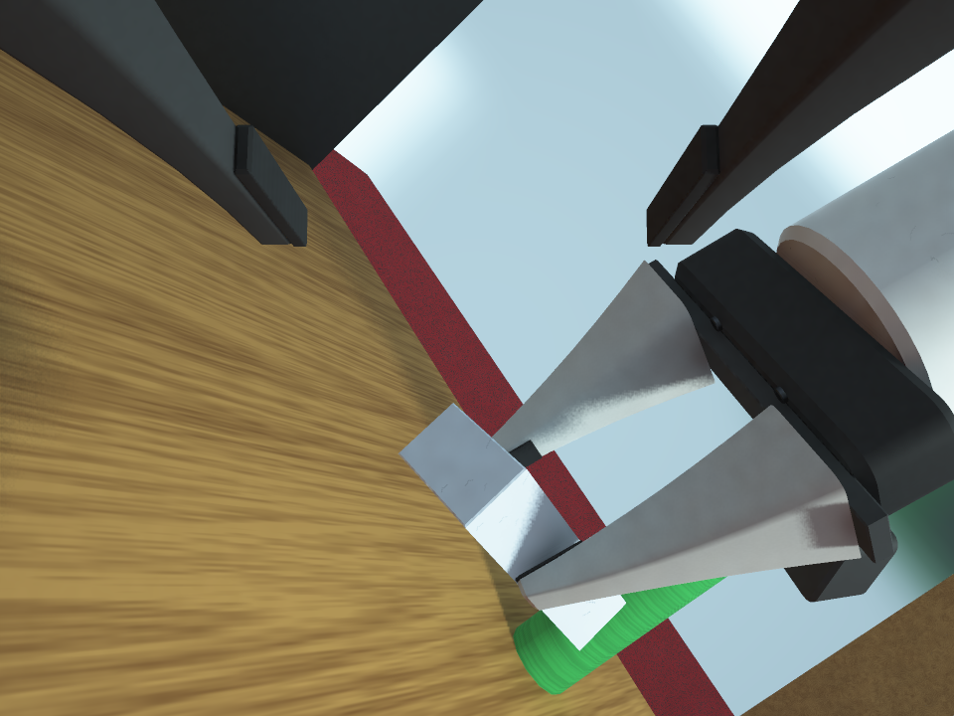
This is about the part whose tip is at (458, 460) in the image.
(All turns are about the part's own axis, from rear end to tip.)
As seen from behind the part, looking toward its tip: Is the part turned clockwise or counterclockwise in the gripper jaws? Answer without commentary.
clockwise
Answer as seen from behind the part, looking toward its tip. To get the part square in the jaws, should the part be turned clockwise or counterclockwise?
counterclockwise
